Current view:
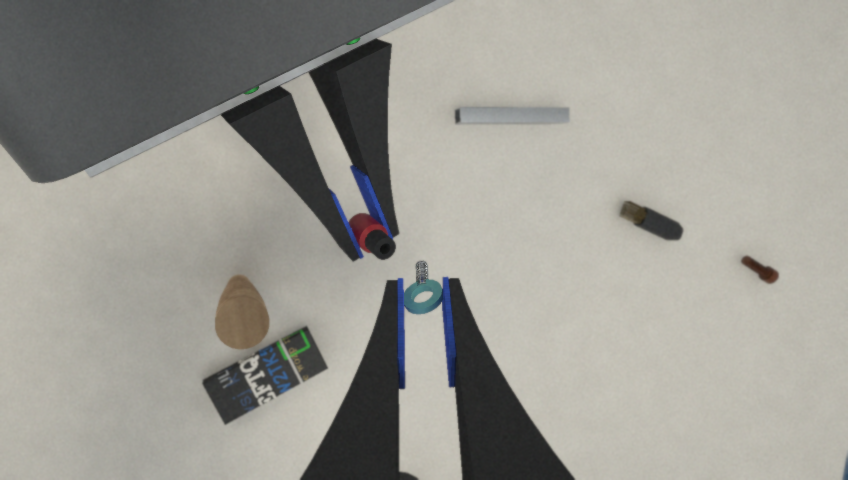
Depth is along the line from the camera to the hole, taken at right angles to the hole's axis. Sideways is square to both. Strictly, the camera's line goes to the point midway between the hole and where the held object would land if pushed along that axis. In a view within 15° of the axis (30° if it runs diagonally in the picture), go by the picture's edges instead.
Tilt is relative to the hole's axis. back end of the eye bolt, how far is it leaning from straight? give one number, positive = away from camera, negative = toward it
-8°
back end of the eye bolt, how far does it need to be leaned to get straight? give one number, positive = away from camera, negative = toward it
+8°
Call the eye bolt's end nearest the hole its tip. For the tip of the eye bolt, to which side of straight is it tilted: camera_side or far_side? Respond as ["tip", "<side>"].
["tip", "far_side"]
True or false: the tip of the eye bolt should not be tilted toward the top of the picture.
True
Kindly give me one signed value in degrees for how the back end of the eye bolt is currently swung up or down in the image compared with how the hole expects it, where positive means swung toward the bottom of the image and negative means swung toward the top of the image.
+29°
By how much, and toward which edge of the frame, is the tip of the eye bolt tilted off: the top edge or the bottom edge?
29° toward the top edge
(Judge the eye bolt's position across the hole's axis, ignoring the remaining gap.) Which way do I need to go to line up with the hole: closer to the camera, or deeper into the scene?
Deeper into the scene.
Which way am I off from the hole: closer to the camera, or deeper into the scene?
Closer to the camera.
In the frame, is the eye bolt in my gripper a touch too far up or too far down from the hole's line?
up
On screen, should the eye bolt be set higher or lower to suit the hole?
lower
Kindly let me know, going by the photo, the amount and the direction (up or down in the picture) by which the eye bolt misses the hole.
Up, 4 mm
